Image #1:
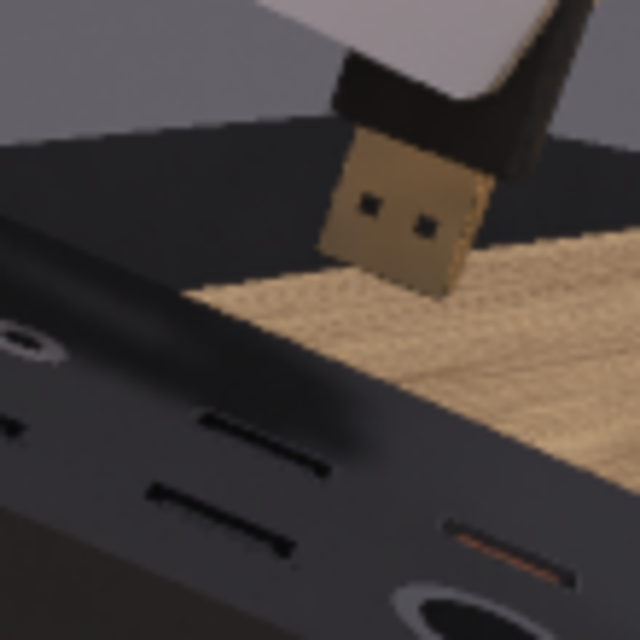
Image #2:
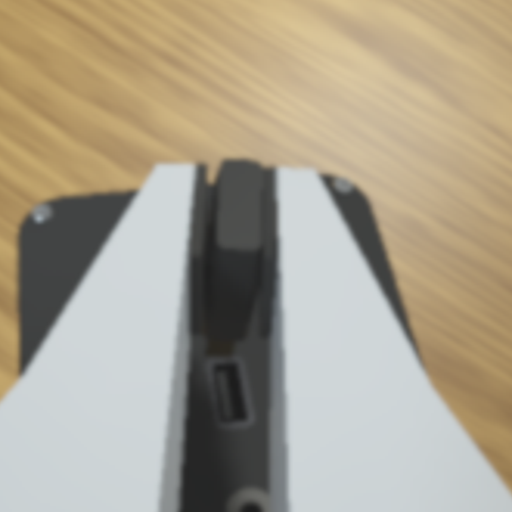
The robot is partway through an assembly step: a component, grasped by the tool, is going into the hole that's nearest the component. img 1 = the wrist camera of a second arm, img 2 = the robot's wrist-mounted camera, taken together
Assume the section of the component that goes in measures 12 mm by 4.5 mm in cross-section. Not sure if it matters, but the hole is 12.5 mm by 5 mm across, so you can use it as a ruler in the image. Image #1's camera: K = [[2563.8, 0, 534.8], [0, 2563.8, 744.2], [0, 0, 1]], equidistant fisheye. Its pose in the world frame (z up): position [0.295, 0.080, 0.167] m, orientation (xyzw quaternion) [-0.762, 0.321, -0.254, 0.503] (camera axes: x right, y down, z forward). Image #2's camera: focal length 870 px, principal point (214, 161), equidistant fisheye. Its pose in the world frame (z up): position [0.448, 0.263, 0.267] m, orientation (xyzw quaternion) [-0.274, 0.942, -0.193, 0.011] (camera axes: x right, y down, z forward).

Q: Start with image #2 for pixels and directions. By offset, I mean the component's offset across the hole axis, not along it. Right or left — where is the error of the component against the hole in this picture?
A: Left

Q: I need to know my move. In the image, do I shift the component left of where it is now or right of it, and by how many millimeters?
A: Right of it, 2.8 mm

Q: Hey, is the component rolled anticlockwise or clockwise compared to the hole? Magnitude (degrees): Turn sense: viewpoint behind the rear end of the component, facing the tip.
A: Clockwise, 11°

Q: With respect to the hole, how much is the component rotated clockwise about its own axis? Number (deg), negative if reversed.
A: 11

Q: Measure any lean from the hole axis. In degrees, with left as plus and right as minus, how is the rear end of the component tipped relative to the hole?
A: -2°

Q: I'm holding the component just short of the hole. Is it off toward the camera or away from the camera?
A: It's off away from the camera.

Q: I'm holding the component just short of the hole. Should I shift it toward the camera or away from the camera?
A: I should shift it toward the camera.

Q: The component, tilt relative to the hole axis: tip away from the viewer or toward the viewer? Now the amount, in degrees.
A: Away, 4°

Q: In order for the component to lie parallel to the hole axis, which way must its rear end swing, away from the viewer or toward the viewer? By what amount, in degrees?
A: Away, 4°
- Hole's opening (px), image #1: (264, 446)
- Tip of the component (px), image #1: (384, 273)
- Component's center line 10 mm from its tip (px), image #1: (421, 166)
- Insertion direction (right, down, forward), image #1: [-0.41, 0.84, 0.35]
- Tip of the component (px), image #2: (220, 326)
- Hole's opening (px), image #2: (229, 392)
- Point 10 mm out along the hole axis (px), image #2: (232, 366)
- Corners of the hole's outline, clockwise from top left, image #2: (211, 364), (237, 360), (249, 421), (221, 424)
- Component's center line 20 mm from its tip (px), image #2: (230, 264)
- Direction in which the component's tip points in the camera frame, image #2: [-0.07, 0.61, 0.79]
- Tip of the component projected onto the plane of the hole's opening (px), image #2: (216, 376)
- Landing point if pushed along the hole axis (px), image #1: (305, 456)
